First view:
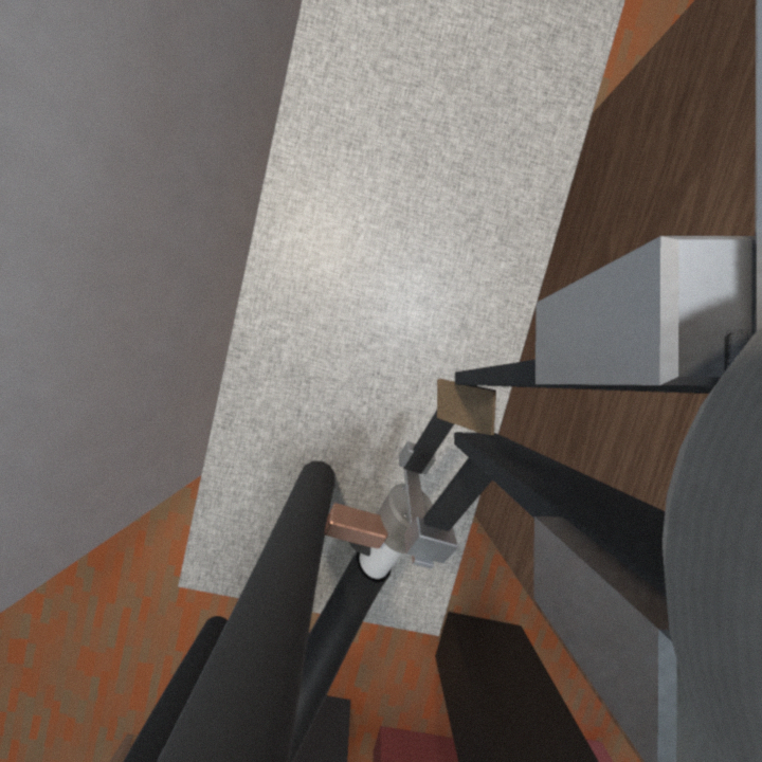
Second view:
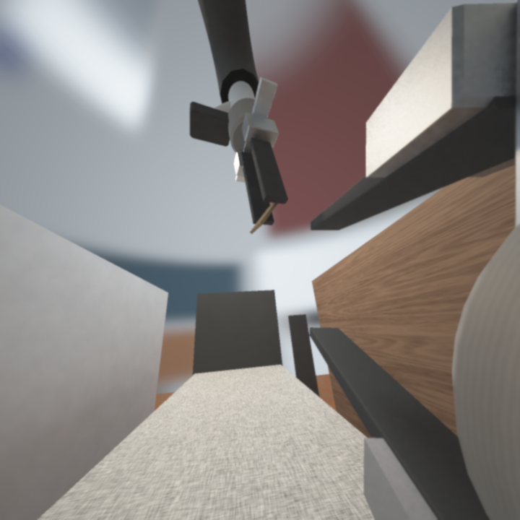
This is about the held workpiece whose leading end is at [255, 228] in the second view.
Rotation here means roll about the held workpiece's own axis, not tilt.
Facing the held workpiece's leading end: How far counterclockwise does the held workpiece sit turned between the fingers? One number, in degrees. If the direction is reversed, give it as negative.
-13

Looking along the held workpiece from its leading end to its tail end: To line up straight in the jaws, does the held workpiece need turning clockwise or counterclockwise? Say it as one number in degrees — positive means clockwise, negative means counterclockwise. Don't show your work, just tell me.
-13

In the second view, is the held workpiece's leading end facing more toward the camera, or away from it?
Toward

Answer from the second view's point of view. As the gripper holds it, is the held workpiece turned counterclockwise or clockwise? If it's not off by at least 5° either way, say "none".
Clockwise

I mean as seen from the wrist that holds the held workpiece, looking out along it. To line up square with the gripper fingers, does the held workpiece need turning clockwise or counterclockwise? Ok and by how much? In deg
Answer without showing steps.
Clockwise, 13°
